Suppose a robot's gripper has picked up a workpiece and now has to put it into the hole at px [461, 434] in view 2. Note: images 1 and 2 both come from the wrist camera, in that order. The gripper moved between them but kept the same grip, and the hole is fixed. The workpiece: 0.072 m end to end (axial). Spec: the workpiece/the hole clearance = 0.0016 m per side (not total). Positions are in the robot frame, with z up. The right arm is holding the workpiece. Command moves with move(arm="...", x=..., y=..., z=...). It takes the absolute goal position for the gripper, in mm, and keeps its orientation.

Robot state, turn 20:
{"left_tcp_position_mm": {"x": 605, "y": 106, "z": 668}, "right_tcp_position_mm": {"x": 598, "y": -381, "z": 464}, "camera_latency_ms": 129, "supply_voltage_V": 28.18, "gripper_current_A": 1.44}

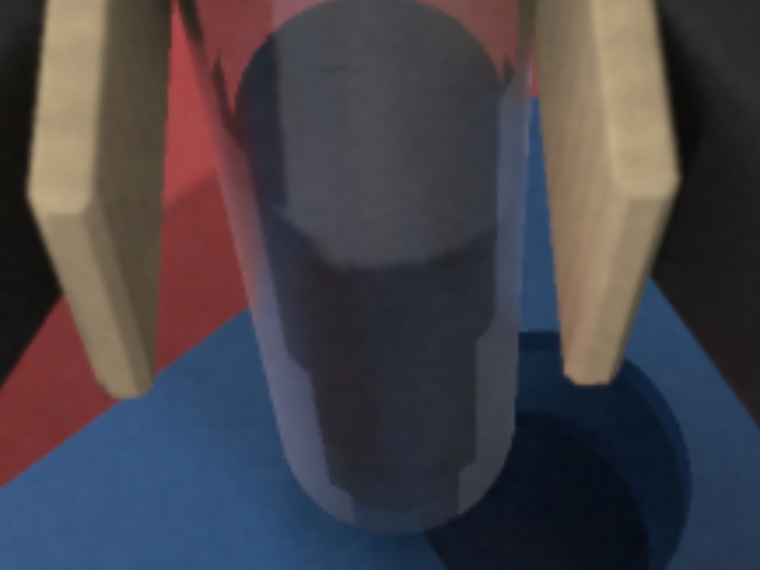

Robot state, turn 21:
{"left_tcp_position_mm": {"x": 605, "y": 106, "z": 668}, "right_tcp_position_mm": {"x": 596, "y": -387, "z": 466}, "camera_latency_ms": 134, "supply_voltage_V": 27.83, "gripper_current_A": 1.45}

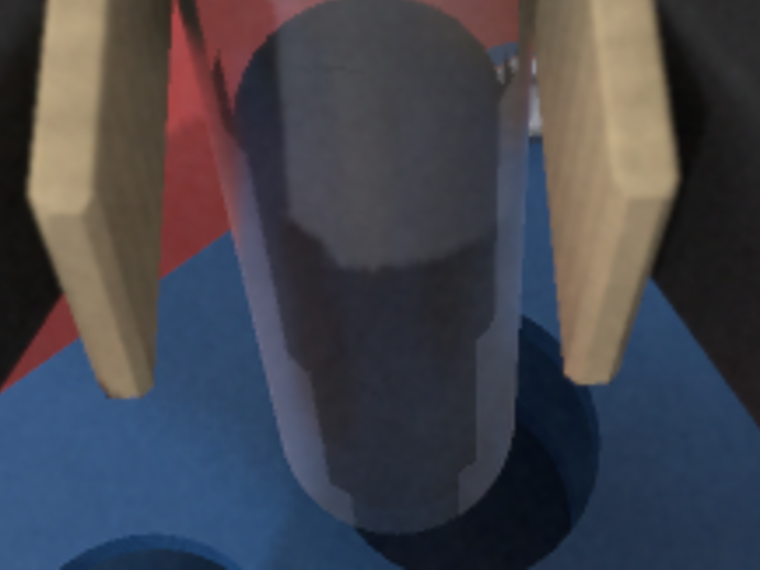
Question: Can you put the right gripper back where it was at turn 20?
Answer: move(arm="right", x=598, y=-381, z=464)
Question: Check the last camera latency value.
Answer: 134 ms
